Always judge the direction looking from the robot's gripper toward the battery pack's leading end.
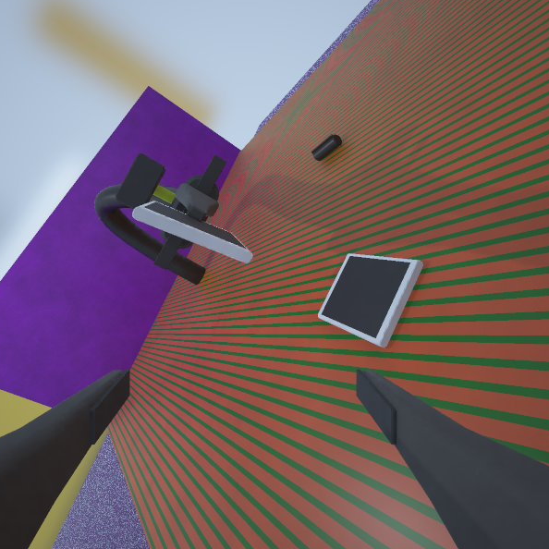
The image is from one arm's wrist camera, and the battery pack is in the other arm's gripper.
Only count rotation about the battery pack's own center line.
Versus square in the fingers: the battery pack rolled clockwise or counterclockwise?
Clockwise
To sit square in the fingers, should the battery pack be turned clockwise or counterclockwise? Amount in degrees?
Counterclockwise, 6°
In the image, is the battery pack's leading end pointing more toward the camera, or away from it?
Toward
